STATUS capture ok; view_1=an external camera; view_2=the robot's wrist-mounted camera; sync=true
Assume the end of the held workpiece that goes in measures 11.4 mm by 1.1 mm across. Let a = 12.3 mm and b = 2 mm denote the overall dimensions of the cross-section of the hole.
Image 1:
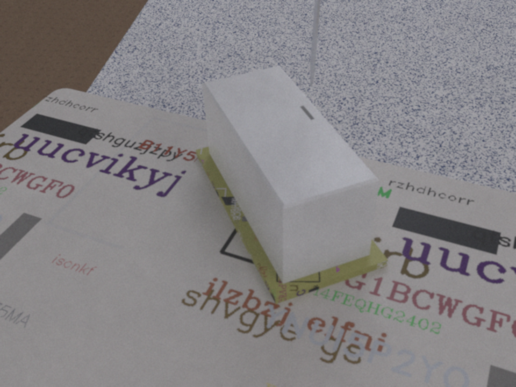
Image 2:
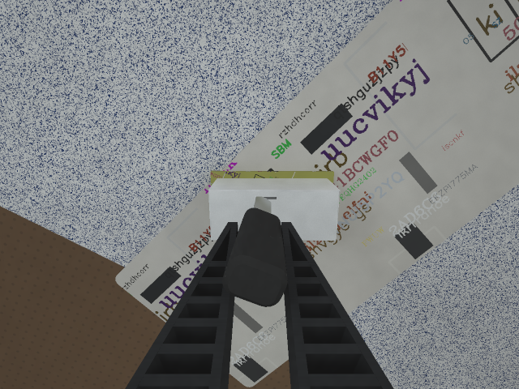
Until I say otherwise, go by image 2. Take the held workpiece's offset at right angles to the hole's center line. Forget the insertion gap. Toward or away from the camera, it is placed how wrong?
Too much toward the camera

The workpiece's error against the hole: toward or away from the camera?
Toward

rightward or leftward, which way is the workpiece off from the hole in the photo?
leftward

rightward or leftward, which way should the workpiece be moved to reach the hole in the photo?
rightward

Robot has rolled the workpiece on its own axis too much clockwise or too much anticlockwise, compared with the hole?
clockwise

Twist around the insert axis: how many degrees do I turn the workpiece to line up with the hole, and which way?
21°, counterclockwise

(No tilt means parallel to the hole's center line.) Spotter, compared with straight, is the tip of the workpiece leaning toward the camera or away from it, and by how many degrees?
Away from the camera, 4°

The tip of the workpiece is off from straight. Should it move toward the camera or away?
toward

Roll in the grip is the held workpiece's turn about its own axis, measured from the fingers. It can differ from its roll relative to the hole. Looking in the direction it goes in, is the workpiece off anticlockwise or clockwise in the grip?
clockwise

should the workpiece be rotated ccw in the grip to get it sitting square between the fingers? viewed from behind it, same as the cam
yes
